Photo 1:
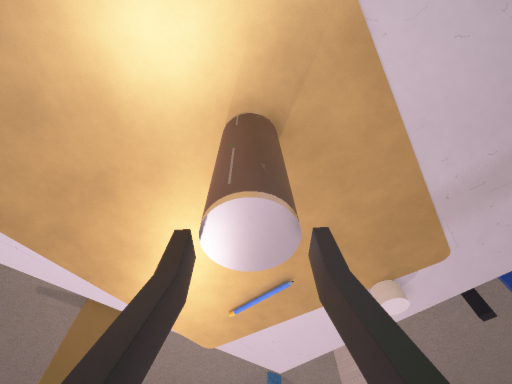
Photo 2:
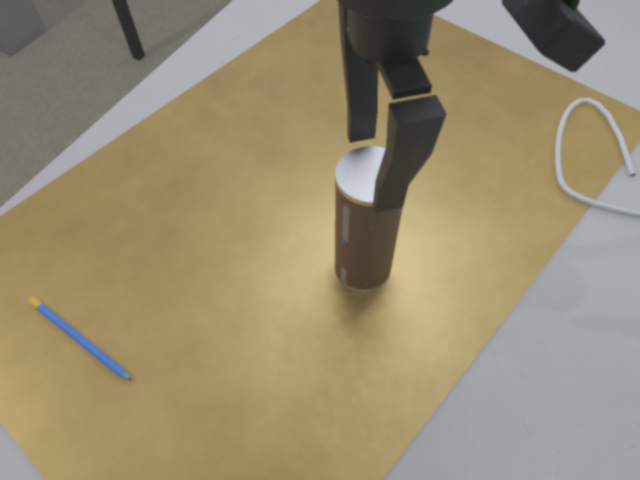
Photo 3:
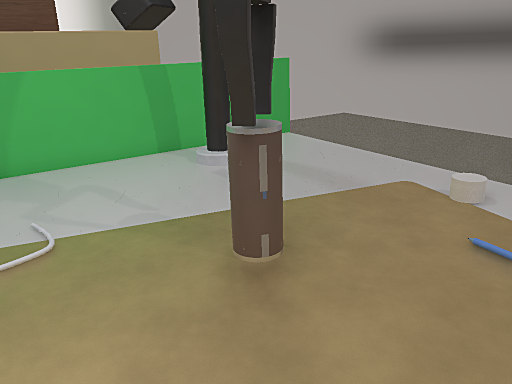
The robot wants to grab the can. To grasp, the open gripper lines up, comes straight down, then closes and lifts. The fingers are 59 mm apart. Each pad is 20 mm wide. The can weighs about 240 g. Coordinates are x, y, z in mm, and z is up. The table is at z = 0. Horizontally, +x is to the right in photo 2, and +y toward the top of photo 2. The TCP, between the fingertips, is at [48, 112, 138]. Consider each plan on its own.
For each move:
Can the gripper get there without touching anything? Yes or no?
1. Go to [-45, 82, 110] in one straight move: Yes
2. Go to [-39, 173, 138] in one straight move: Yes
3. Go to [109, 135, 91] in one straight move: Yes
